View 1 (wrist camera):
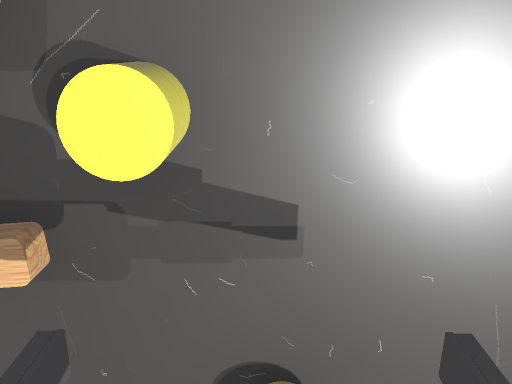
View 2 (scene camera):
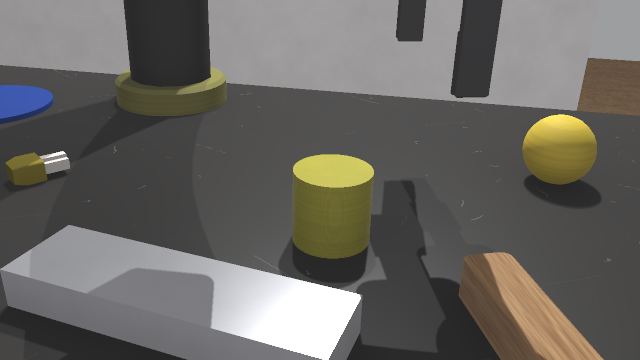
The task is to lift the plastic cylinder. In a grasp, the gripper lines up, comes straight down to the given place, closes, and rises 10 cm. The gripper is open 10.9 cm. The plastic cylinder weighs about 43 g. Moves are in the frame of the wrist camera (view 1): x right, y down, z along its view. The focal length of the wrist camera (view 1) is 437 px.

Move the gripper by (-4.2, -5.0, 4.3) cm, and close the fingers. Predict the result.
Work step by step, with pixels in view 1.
Open fingertips: (6, 182) and (285, 184)
Their height above the table: 2.3 cm
Way in: clear.
The fingers overlap it by 1.6 cm from their tips.
They only catch its edge, so the first finger pushes it aside.
Answer: A finger catches its edge, and pushes it aside.
